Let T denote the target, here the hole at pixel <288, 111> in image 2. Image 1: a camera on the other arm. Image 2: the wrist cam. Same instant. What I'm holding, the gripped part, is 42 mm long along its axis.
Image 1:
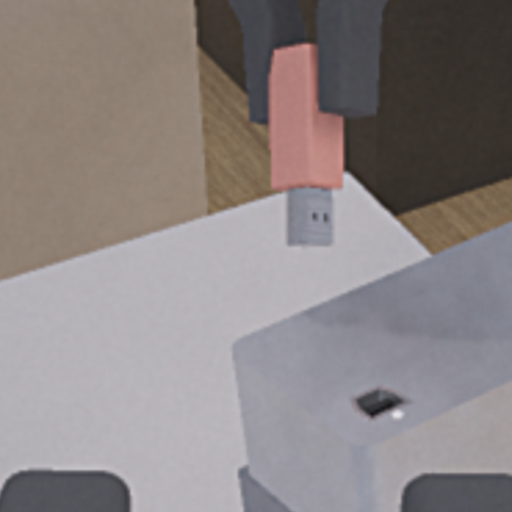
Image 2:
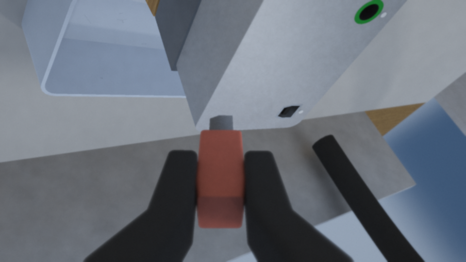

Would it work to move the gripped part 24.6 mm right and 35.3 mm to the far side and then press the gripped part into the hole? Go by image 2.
Not yet. Swing the gripped part's rear end 6 deg right and 33 deg to the far side, pivoting on its leading end. Twist it 17 deg clockwise, as seen from its rear end. Then make that move, and slide it straight in.
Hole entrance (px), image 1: (377, 402)
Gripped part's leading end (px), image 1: (308, 245)
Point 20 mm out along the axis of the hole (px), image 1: (369, 315)
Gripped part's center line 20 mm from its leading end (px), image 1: (306, 151)
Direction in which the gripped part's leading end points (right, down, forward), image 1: [0.01, 1.00, -0.01]
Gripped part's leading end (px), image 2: (221, 125)
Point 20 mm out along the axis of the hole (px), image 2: (307, 152)
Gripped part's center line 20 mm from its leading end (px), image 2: (220, 160)
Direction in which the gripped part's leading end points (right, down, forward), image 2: [-0.02, -0.50, 0.86]
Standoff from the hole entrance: 13.9 mm
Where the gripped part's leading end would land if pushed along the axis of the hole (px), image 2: (209, 92)
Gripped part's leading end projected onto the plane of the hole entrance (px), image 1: (314, 301)
